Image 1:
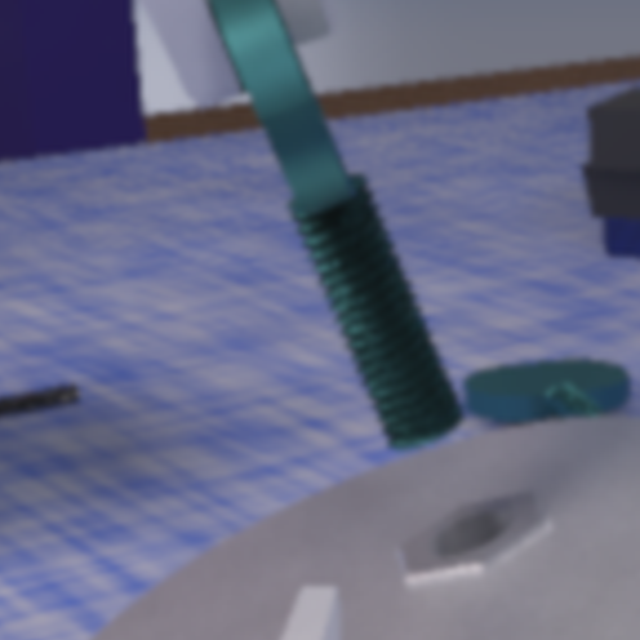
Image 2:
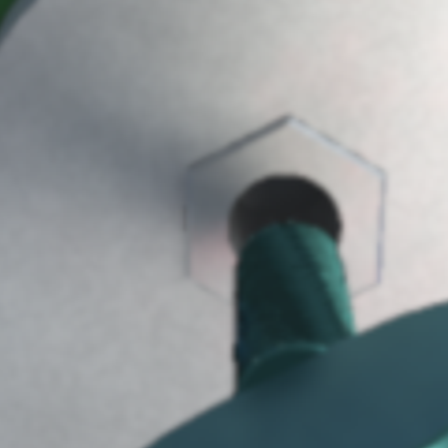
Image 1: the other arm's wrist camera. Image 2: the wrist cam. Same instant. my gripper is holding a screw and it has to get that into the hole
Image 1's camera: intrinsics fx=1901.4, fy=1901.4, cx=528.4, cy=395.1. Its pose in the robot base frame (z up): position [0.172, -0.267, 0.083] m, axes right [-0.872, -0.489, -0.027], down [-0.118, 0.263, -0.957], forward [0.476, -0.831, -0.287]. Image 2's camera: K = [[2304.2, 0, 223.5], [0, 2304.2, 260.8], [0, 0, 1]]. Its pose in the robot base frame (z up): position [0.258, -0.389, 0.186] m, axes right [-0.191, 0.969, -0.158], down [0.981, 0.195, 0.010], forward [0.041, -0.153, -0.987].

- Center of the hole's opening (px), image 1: (470, 533)
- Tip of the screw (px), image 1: (427, 431)
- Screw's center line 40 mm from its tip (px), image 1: (256, 26)
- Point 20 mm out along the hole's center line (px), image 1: (391, 345)
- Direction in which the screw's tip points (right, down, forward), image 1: [0.35, 0.88, 0.32]
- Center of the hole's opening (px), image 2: (284, 228)
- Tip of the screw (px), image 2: (289, 275)
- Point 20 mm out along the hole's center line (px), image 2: (292, 318)
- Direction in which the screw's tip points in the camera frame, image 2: [0.00, -0.31, 0.95]
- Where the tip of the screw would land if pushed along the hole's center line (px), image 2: (284, 228)
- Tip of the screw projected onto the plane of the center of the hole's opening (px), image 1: (470, 533)
